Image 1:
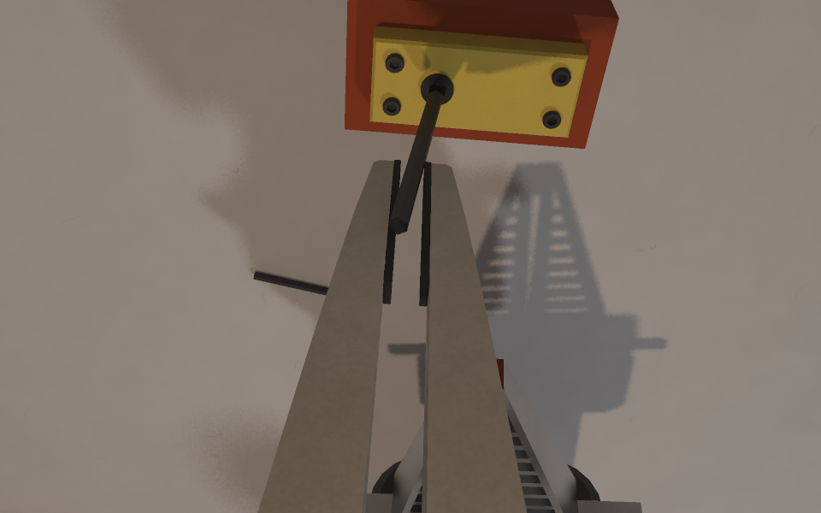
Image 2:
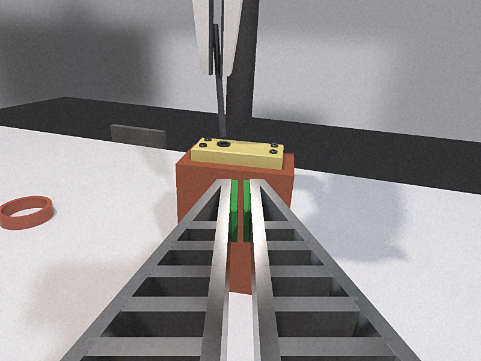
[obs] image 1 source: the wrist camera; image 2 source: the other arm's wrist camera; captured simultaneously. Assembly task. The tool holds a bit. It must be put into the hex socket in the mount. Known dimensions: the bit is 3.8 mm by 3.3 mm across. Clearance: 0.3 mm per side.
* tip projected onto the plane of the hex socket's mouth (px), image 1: (435, 89)
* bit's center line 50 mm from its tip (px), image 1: (405, 200)
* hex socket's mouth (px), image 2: (223, 143)
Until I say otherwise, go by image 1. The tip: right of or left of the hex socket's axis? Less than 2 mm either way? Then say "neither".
neither
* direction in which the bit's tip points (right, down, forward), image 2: [0.05, 0.94, 0.32]
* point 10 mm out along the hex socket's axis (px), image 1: (436, 110)
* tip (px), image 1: (435, 97)
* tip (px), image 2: (223, 136)
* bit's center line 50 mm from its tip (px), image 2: (216, 43)
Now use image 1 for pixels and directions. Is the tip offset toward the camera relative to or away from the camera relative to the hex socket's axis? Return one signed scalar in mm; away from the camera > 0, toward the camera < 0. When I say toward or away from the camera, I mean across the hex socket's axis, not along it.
-0.4
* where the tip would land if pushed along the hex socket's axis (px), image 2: (223, 143)
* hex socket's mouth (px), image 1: (437, 90)
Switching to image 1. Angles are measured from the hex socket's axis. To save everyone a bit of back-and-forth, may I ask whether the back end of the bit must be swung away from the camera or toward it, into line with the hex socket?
Away
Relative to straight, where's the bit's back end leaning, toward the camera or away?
It's leaning toward the camera.
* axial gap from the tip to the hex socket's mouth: 3.9 mm
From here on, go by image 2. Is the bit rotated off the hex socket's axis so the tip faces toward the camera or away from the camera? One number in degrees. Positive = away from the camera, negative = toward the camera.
-5.7
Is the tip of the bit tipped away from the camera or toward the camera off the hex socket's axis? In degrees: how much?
toward, 5.7°
